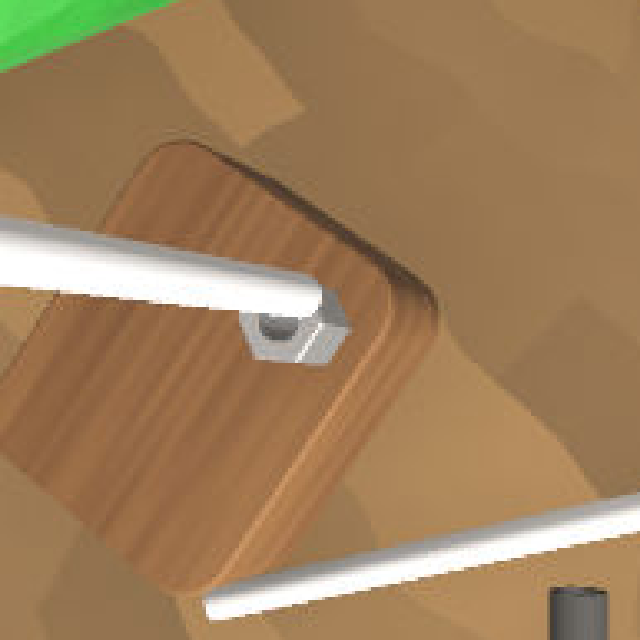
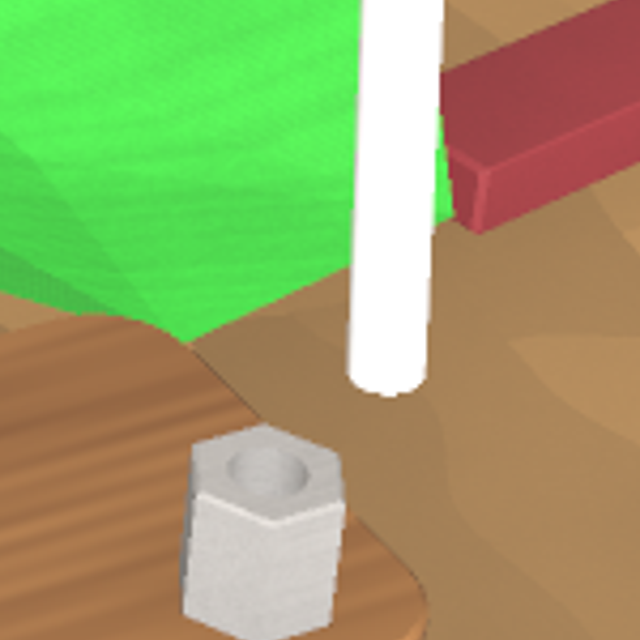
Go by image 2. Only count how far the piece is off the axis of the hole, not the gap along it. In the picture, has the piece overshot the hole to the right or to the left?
It has overshot to the right.
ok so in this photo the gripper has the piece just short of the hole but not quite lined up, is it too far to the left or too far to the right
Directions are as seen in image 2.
too far to the right
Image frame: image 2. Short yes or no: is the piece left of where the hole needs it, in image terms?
No
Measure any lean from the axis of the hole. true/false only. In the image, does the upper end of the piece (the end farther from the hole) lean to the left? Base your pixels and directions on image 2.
true
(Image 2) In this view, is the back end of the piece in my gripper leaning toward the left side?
Yes
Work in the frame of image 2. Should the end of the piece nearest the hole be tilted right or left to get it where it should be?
left
